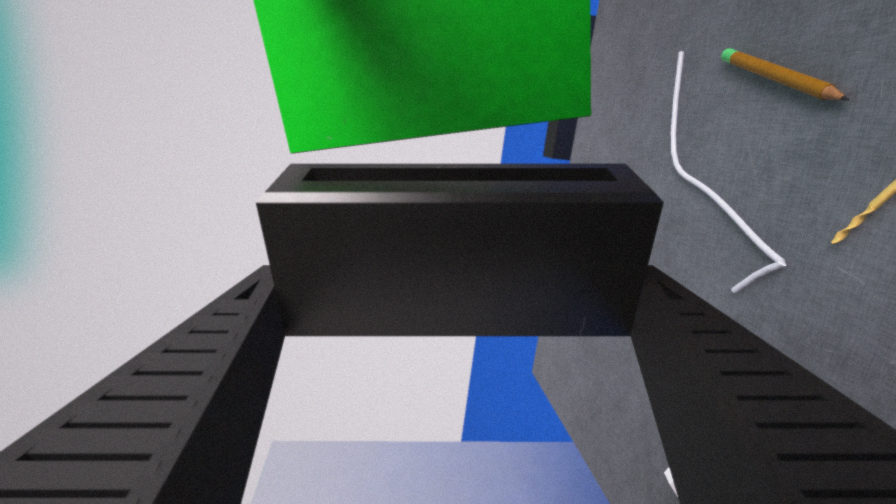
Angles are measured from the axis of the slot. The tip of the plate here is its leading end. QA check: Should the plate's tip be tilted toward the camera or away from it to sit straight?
The tip should be tilted 9° away from the camera.
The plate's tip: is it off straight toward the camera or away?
Toward, by 9°.
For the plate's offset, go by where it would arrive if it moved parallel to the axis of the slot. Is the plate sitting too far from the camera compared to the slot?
Yes
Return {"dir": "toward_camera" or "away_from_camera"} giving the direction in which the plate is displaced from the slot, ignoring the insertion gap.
{"dir": "away_from_camera"}
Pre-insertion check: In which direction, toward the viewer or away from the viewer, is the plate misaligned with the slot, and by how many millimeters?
Away from the viewer, 6 mm
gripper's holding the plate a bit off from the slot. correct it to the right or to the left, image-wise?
to the right
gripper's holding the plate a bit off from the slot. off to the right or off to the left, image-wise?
to the left
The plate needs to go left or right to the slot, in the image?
Right
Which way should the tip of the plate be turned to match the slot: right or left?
Left
